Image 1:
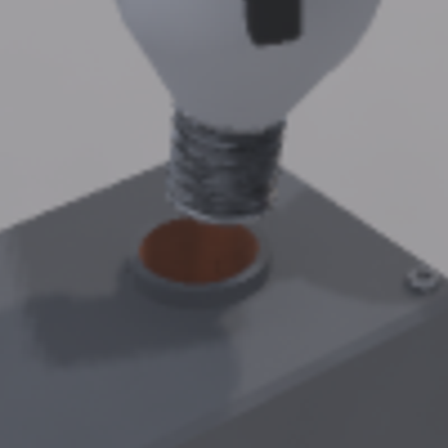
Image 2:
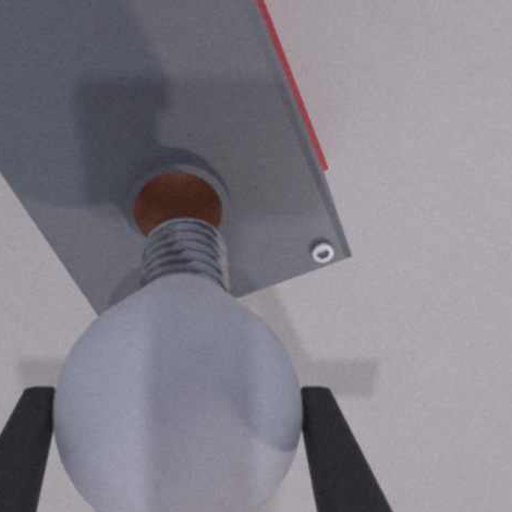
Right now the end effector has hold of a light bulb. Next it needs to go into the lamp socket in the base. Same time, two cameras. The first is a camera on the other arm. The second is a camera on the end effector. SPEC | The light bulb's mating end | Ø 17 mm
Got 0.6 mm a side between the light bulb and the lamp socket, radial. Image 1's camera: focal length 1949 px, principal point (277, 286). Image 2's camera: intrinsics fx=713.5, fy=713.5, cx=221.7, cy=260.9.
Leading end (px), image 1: (220, 196)
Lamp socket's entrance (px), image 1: (199, 249)
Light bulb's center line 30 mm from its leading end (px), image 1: (241, 18)
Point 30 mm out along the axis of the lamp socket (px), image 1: (192, 75)
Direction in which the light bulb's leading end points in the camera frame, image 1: [-0.11, 0.81, 0.58]
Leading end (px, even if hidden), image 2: (185, 248)
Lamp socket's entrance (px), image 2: (178, 212)
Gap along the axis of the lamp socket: 7.8 mm
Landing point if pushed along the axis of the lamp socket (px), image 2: (186, 228)
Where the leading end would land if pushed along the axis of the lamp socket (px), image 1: (221, 239)
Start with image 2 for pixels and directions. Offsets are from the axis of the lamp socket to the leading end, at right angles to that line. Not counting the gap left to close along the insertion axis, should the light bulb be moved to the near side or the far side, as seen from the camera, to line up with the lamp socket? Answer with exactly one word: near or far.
near
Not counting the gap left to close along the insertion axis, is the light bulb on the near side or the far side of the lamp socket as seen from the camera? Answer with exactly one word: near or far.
far
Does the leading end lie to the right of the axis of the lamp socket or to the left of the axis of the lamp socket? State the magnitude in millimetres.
Right, 1.7 mm
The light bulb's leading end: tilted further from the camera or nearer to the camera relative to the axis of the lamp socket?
Nearer
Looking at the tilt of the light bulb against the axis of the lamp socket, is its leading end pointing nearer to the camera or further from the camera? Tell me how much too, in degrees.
Nearer, 6.9 degrees
